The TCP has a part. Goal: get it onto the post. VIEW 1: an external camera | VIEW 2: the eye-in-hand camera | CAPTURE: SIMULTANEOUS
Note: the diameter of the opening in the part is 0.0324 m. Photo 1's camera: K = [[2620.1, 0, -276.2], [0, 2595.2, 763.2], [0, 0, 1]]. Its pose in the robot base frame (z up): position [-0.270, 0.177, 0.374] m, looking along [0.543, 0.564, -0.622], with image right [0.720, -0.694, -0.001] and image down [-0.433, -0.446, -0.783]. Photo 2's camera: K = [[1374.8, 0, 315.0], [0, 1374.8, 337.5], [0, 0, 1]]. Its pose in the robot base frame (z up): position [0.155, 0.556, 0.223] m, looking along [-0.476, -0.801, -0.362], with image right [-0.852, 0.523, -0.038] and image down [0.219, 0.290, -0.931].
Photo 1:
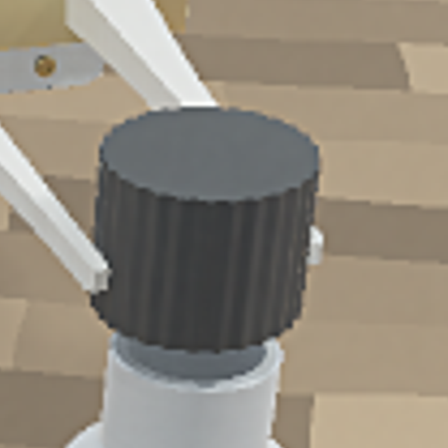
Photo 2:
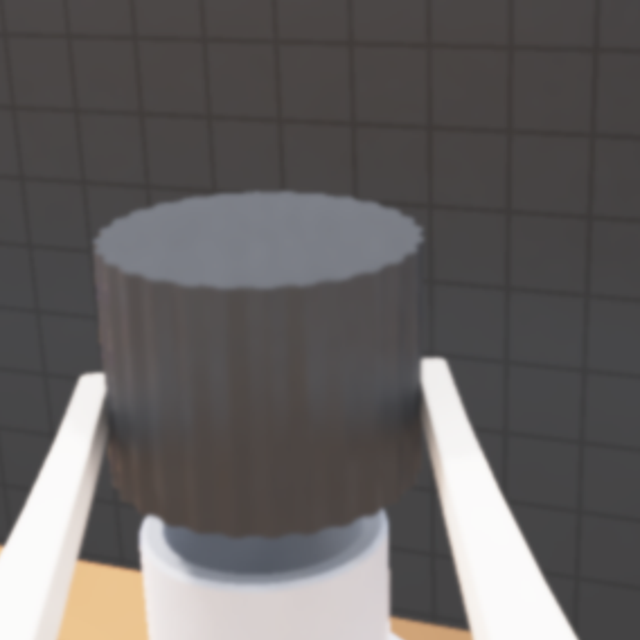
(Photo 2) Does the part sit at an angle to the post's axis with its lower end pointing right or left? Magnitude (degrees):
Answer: 1 deg left

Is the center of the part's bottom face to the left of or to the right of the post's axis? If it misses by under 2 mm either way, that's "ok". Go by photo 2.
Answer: ok

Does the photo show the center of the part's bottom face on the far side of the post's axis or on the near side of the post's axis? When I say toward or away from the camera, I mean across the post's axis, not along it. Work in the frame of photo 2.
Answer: near side
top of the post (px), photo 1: (195, 346)
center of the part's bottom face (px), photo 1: (194, 300)
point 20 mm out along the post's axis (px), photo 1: (208, 247)
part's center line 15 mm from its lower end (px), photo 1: (202, 225)
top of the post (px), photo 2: (263, 522)
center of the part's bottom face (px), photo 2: (266, 462)
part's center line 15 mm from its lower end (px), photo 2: (262, 348)
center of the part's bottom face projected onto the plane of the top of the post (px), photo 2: (270, 525)
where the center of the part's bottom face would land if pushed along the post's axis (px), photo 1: (189, 344)
